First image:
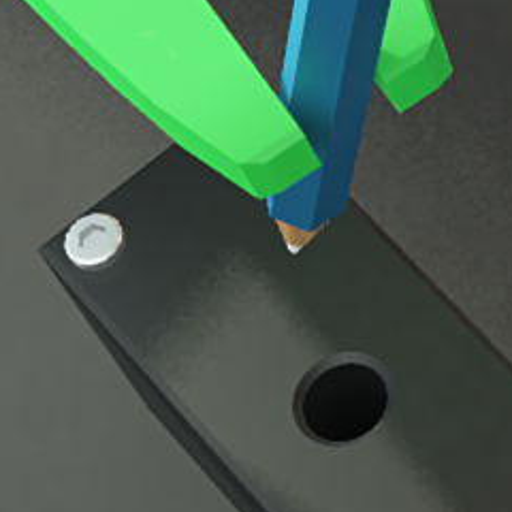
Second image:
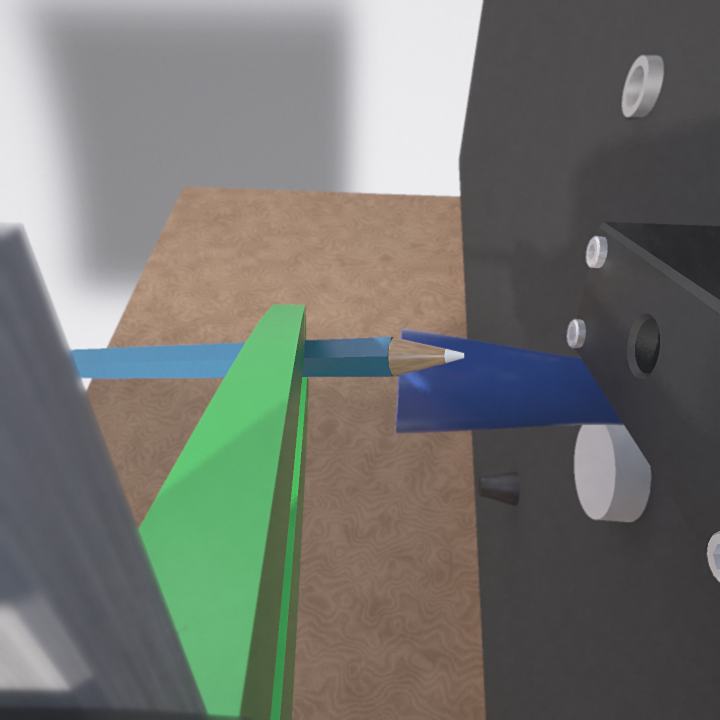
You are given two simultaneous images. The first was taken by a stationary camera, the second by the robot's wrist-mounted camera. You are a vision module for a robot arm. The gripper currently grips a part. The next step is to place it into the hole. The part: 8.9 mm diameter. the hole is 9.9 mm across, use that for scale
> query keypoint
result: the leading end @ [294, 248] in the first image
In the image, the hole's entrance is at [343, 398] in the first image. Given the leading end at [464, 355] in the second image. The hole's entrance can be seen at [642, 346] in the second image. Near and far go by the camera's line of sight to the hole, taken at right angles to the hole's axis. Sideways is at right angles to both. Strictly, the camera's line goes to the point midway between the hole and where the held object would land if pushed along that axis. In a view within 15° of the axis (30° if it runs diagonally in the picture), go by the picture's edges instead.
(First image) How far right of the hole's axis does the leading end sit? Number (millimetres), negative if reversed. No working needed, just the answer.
3.3
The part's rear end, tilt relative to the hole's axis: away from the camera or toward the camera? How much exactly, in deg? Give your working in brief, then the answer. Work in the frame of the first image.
Leading end at [294, 248]
50 mm back along its center line: [337, 27]
If it were straight, that would be at [158, 4]
The difference has a component of 88.4 px toward the camera
At about 8.67 px/mm, that's 88.4 / 8.67 = 10.2 mm
Its rear end leans asin(10.2 / 50) = 12° that way, so its leading end points away from the camera
=> 12° toward
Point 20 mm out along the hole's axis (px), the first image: [299, 321]
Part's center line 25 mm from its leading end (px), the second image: [342, 358]
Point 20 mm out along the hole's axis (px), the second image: [529, 340]
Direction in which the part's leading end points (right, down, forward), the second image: [0.92, -0.02, -0.39]
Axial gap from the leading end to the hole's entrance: 31.4 mm
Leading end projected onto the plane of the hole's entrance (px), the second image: [638, 365]
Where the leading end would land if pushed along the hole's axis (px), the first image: [363, 374]
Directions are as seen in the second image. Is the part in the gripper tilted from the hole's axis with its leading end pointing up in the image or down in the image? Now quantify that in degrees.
5° up
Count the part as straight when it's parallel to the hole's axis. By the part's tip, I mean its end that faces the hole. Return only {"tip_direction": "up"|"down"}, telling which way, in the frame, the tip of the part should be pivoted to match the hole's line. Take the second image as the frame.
{"tip_direction": "down"}
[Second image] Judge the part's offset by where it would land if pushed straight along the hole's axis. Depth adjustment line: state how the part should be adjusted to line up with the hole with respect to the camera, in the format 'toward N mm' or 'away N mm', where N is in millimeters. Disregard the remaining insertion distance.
toward 0.9 mm
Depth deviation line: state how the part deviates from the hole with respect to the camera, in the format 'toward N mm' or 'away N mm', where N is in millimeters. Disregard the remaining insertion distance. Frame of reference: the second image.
away 0.9 mm
